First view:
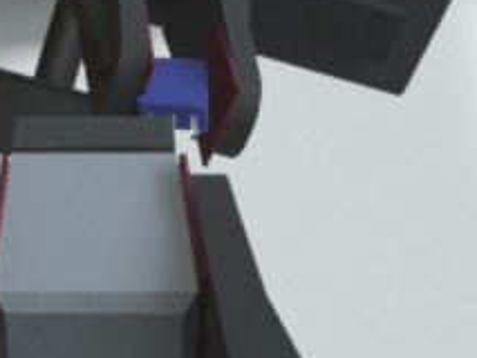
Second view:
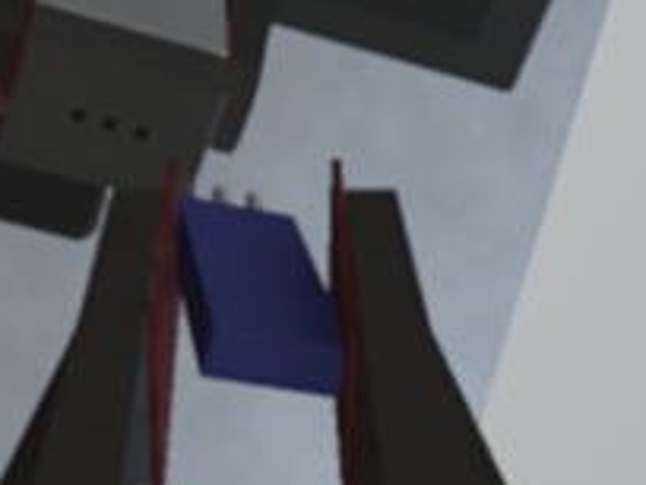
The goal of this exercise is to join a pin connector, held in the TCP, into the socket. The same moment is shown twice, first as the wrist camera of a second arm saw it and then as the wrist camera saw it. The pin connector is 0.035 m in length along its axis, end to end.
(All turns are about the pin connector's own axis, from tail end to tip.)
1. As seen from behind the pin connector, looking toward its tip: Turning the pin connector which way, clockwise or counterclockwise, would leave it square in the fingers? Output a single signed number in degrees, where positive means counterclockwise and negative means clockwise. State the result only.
15

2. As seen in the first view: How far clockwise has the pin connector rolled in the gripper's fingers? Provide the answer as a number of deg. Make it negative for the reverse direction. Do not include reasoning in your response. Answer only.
-15
